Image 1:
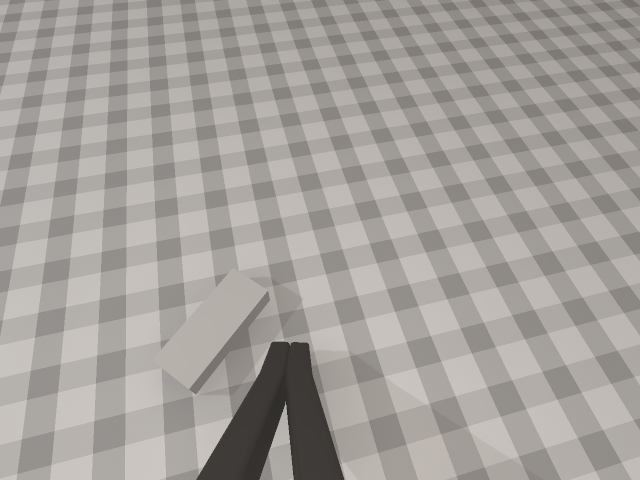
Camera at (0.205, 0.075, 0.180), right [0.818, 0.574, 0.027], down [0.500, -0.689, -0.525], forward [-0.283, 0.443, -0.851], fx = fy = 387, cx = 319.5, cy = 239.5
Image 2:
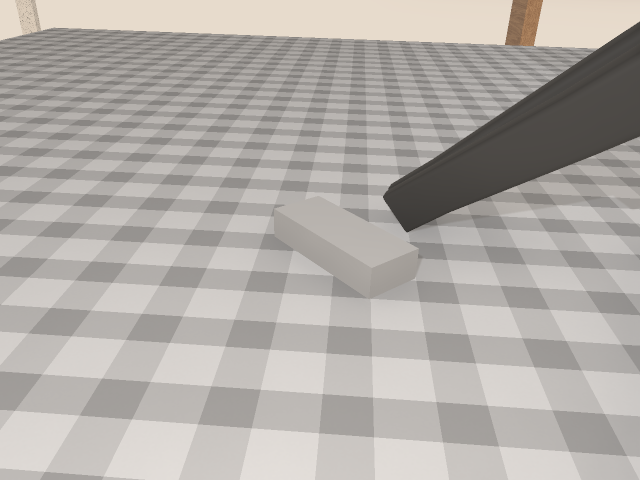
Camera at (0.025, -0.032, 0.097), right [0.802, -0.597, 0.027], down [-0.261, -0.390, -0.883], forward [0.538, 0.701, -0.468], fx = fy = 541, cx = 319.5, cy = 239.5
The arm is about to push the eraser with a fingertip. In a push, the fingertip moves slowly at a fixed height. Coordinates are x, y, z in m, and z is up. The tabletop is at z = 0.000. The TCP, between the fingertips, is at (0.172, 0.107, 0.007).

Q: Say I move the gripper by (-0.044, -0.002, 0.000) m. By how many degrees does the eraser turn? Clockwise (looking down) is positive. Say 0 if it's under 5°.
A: -27

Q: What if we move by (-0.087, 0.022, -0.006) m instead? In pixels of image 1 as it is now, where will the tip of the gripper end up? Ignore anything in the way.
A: (187, 234)

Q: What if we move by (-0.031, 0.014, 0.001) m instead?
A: (256, 295)
